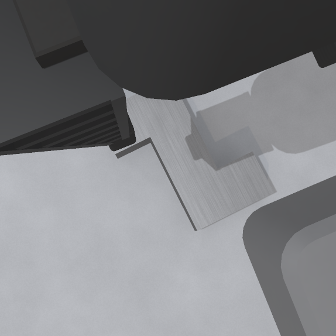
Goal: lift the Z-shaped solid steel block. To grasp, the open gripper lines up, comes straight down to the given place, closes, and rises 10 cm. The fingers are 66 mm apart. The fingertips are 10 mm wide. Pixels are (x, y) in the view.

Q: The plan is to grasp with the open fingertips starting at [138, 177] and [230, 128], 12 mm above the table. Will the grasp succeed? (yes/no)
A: yes
